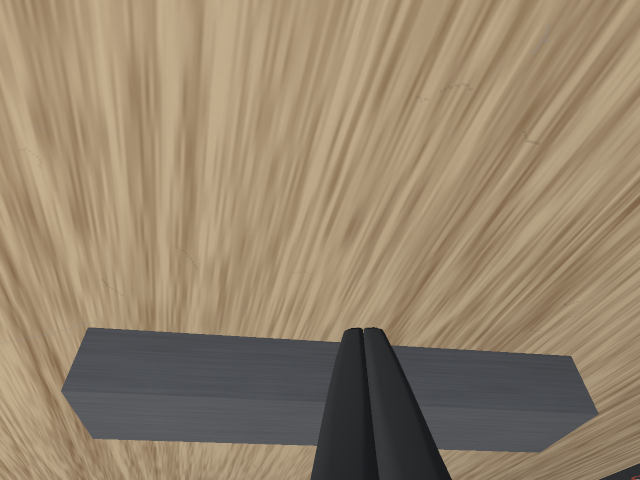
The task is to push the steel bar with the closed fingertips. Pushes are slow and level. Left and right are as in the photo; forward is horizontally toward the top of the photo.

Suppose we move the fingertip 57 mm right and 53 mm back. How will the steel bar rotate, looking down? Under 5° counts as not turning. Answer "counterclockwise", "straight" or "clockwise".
clockwise

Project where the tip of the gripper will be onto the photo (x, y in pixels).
(511, 409)
